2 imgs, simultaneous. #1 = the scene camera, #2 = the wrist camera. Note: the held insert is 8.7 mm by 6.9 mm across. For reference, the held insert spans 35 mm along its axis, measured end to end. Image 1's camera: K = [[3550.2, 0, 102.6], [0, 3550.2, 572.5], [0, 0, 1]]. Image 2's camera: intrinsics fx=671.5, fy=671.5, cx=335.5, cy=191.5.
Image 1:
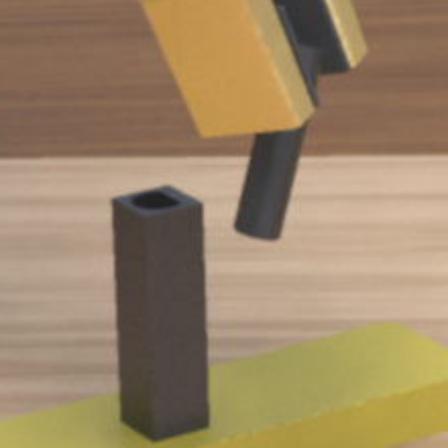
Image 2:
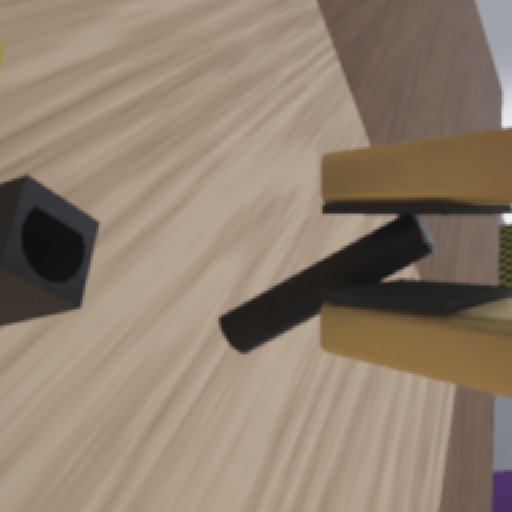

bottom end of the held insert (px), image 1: (256, 235)
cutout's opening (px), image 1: (157, 200)
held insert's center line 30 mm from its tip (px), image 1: (295, 70)
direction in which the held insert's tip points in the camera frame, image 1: [-0.22, 0.94, 0.27]
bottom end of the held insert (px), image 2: (232, 330)
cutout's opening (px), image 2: (54, 242)
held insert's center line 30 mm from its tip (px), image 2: (395, 240)
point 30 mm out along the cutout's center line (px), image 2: (266, 184)
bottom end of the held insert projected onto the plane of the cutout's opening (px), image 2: (214, 333)
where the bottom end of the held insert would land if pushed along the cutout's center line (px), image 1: (256, 253)
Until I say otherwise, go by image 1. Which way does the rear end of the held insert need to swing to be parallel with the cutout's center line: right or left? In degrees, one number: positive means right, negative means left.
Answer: -15
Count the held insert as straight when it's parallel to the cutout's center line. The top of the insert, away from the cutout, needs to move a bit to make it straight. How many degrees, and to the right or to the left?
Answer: 15° to the left
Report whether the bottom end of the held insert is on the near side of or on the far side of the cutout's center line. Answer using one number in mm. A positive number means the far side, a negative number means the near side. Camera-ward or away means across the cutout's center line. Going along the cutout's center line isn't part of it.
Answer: -29.4
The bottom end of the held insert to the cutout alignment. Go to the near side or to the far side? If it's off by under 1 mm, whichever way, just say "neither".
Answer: far side
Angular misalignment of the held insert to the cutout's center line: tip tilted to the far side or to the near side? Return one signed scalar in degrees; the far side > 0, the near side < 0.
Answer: -10
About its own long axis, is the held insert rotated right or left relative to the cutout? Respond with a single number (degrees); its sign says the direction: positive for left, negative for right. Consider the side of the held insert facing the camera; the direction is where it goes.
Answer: -28
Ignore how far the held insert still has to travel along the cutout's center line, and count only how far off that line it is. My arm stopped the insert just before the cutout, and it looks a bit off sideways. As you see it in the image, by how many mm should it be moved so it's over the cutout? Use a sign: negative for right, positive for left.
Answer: +17.8 mm
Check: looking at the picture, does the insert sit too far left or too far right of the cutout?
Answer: Too far right
